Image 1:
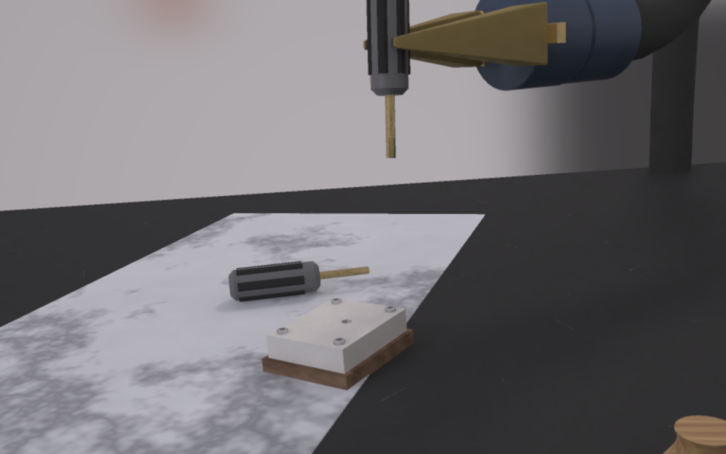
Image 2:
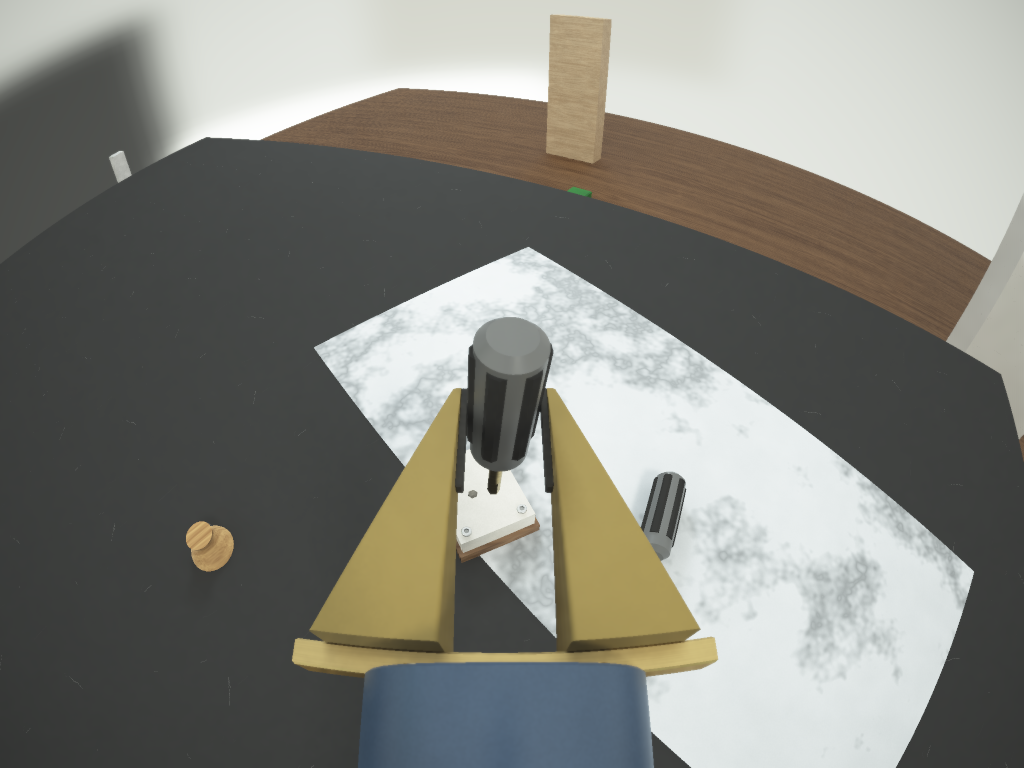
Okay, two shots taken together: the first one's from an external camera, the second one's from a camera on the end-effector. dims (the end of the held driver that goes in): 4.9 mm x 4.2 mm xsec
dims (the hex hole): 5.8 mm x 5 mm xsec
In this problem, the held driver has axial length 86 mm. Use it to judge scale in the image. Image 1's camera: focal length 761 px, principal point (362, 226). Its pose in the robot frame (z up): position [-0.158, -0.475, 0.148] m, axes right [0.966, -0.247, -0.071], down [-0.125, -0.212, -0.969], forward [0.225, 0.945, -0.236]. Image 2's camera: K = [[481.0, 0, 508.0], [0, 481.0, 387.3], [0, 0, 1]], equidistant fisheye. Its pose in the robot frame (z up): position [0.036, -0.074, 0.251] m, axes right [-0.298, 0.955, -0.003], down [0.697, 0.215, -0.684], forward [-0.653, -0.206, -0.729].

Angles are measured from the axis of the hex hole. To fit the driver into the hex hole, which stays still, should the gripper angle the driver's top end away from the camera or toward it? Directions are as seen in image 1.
Angle the top end 7 degrees toward the camera.
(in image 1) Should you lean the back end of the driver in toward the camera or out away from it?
toward
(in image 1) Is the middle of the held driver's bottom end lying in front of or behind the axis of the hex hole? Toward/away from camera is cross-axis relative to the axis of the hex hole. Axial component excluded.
Behind
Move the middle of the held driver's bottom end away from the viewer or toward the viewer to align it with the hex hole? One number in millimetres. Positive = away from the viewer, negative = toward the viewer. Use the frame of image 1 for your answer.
-33
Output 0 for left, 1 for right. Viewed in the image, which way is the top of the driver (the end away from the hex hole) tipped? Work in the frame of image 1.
1
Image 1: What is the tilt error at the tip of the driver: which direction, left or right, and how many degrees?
Left, 3°
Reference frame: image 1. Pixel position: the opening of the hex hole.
(346, 321)
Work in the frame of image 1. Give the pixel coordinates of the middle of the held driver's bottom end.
(391, 158)
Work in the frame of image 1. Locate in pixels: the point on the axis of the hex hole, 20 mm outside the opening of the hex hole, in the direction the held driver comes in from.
(343, 282)
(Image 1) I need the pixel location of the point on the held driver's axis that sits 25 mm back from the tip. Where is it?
(390, 107)
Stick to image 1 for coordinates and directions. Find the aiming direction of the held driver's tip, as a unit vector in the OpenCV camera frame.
[0.03, 0.99, 0.11]
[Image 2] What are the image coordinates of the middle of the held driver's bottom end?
(493, 489)
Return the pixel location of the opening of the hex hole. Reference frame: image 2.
(472, 494)
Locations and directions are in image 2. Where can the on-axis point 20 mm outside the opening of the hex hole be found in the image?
(470, 474)
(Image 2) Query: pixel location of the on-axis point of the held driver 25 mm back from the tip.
(497, 459)
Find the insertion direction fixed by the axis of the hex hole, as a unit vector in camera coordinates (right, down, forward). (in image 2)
[0.00, 0.68, 0.73]
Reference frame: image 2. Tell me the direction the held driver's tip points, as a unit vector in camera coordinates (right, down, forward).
[-0.08, 0.60, 0.79]
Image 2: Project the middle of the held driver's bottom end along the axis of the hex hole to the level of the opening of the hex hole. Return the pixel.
(497, 561)
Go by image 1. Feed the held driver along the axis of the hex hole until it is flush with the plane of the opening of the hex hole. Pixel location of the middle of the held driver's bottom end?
(399, 295)
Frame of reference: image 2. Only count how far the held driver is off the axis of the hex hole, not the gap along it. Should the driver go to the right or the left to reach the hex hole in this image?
The left
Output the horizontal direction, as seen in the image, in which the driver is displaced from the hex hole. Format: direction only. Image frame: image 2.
right
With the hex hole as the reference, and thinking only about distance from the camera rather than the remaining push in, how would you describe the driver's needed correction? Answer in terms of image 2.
Further from the camera
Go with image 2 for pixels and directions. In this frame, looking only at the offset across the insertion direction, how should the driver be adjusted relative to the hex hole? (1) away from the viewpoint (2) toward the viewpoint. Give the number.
1
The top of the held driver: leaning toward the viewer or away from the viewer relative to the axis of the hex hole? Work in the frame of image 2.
Toward
